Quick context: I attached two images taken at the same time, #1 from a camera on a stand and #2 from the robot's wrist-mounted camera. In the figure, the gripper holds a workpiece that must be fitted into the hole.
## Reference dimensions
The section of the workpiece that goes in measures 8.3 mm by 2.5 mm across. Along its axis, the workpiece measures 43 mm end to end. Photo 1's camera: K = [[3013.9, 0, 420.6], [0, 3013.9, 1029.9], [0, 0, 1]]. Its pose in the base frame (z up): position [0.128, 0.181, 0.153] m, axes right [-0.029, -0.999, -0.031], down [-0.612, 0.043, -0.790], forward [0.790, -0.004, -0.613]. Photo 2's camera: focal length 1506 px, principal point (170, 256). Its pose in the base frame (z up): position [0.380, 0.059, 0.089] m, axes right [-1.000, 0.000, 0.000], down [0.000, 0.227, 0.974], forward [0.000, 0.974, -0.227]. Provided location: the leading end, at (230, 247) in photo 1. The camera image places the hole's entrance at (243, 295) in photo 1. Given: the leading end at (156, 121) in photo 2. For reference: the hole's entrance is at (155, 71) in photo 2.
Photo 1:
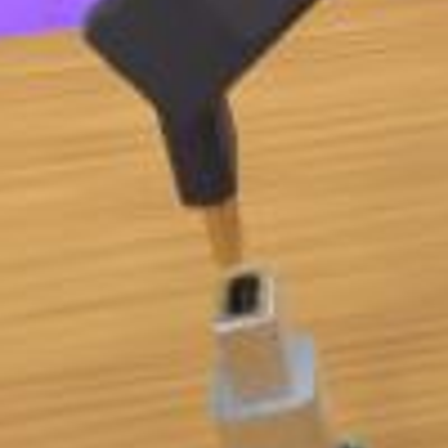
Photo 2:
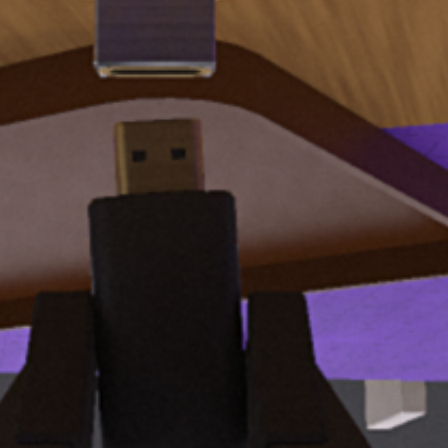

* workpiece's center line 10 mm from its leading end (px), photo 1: (202, 142)
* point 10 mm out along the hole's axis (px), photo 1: (216, 190)
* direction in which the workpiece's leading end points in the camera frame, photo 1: [0.20, 0.73, 0.65]
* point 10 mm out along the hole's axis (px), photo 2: (155, 177)
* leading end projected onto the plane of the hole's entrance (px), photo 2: (156, 71)
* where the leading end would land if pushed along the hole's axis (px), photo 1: (242, 295)

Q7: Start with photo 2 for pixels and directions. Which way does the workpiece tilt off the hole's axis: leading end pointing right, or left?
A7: left

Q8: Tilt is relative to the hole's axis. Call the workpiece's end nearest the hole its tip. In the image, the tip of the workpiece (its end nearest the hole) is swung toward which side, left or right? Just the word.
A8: left

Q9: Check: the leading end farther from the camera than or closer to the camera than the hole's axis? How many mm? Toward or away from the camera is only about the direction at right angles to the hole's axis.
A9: 0 mm

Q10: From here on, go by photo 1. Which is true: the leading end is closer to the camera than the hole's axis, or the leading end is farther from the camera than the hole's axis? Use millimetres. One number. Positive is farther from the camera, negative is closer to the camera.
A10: 0
